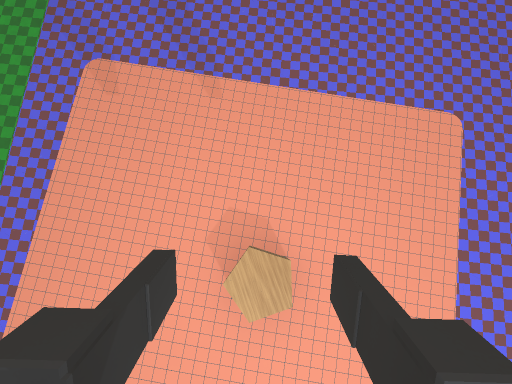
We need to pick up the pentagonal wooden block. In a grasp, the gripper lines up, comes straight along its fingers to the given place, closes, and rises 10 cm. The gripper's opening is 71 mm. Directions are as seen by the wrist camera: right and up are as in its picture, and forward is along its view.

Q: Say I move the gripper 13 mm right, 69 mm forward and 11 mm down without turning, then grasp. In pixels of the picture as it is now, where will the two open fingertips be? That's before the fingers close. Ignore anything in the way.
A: (224, 256) and (320, 259)

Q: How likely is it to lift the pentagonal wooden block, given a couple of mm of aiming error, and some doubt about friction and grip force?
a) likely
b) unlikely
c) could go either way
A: c
